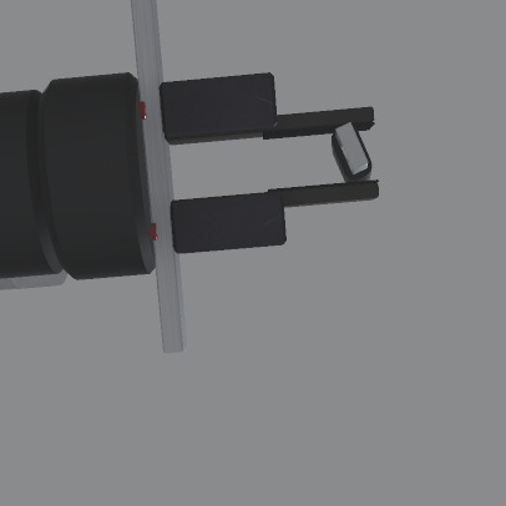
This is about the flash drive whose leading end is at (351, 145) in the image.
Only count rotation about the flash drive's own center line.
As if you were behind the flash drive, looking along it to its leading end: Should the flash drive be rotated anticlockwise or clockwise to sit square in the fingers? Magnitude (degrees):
20 deg anticlockwise
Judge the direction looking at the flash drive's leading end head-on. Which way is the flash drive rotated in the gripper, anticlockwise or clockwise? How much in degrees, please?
20 deg anticlockwise
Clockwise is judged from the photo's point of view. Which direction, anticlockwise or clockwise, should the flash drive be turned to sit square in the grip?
clockwise
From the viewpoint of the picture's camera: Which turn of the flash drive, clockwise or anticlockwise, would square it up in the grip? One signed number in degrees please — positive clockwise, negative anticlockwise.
20
